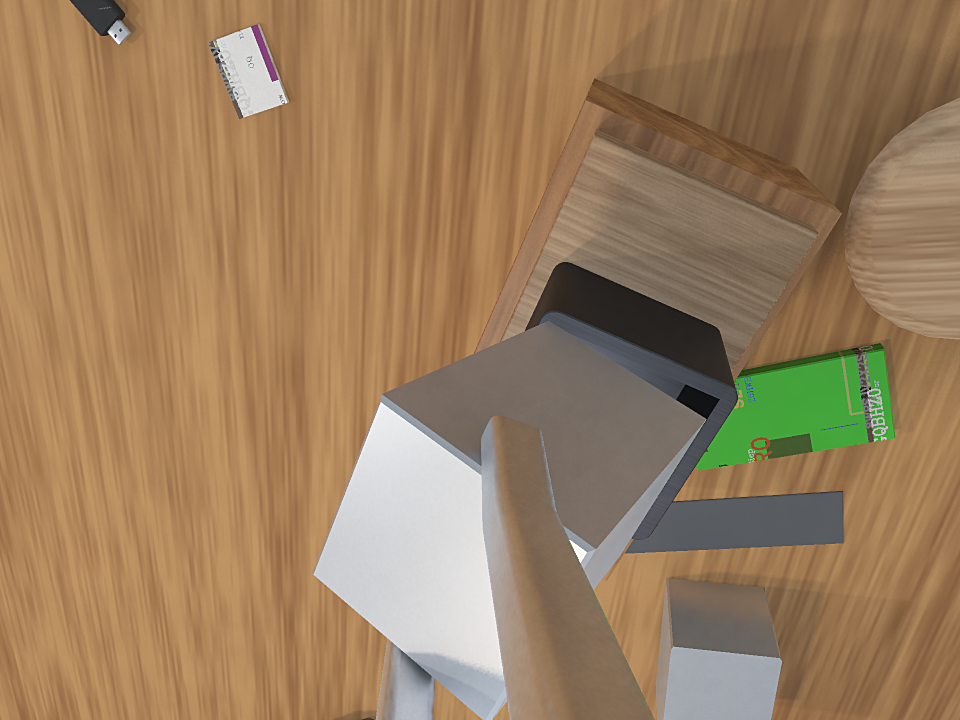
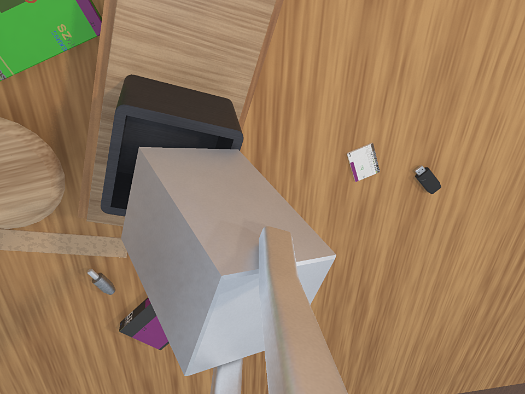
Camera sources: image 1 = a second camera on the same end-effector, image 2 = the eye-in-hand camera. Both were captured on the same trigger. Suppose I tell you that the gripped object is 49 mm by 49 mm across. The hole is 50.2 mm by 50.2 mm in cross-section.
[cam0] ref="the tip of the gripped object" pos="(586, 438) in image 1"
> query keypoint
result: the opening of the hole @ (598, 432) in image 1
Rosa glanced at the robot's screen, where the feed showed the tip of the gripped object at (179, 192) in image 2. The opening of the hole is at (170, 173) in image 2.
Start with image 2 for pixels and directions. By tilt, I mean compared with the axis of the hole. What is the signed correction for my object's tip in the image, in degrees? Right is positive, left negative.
21°
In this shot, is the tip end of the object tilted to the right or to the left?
It's tilted to the left.
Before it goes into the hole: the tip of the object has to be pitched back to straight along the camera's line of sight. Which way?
Away from the lens
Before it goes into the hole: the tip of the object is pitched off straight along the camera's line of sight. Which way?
Toward the lens
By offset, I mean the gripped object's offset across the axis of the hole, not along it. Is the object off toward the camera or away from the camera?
away from the camera
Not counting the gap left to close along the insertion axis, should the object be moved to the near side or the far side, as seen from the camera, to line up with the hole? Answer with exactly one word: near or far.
near
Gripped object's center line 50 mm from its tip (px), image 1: (501, 508)
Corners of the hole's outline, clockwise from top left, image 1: (555, 327), (720, 399), (637, 528), (488, 463)
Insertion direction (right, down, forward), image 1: [0.17, -0.42, 0.89]
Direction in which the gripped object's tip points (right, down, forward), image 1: [0.50, -0.23, 0.84]
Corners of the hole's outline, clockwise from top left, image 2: (125, 115), (233, 139), (208, 222), (110, 207)
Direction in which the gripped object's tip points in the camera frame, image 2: [-0.51, -0.58, 0.64]
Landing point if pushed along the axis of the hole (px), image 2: (179, 180)
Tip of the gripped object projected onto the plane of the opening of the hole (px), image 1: (587, 419)
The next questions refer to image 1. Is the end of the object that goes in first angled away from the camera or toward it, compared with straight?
away
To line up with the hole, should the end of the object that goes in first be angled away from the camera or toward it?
toward
